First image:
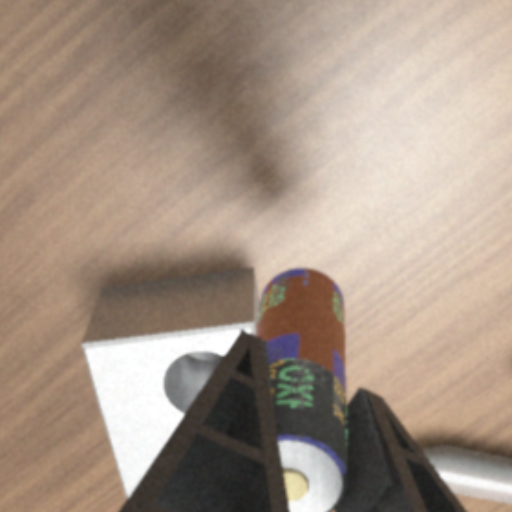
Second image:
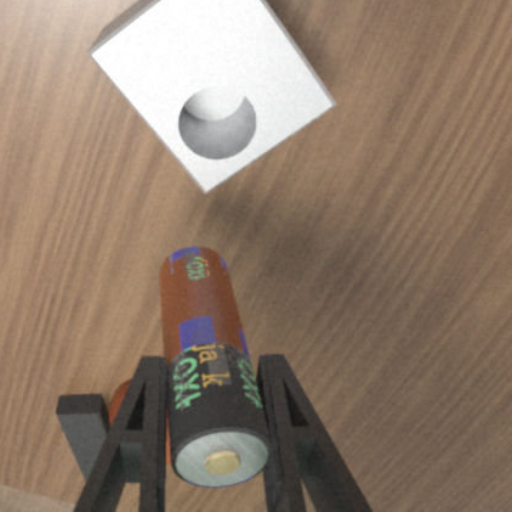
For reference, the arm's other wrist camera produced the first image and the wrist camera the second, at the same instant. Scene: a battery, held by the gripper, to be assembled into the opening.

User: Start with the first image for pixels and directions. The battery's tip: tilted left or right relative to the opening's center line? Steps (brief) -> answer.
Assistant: Tip at x=302, y=305
50 mm back along its center line: x=293, y=420
If it were straight, that would be at x=313, y=419
The difference has a component of 19.9 px left
At about 5.04 px/mm, that's 19.9 / 5.04 = 3.9 mm
Its tail end leans asin(3.9 / 50) = 4° that way, so its tip points right
Answer: Right
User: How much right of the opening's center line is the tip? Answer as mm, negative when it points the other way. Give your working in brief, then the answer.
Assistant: Tip at x=302, y=305, opening at x=203, y=385
Gap along the axis ≈ 16.2 mm
Pushed straight in, it lands at x=299, y=277
Its miss has a component of 94.4 px right
Scale that way ≈ 3.65 px/mm
Offset = 94.4 / 3.65 = 25.9 mm
Answer: 25.9
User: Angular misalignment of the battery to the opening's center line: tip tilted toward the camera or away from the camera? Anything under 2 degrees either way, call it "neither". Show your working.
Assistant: Tip at x=302, y=305
50 mm back along its center line: x=293, y=420
If it were straight, that would be at x=313, y=419
The difference has a component of 0.9 px away from the camera
At about 4.15 px/mm, that's 0.9 / 4.15 = 0.2 mm
Its tail end leans asin(0.2 / 50) = 0° that way
Answer: neither
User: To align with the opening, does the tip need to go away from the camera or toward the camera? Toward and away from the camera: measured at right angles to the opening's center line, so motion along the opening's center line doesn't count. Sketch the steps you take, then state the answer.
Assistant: The first image: tip at x=302, y=305, opening at x=203, y=385
The second image: tip at x=193, y=275, opening at x=217, y=123
Let g be the gap along the axis, d the offset away from the first image's camera, and s the offset to the right in the first image
s ≈ 25.9 mm
In the first image it looks -22.3 mm out along the axis: 0.54 g + 0.84 d - 0.08 s = -22.3
In the second image it looks 43.8 mm out along the axis: 0.36 g - 0.89 d + 0.29 s = 43.8
Solving: g = 15.9 mm, d = -34.3 mm
Answer: Away
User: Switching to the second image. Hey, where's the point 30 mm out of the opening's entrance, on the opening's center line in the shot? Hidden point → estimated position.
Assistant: x=224, y=167
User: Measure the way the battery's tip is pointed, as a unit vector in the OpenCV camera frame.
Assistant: [-0.06, -0.36, 0.93]
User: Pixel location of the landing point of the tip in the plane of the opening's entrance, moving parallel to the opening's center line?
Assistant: x=192, y=245
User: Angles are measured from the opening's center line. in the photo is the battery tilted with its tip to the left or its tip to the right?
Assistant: left
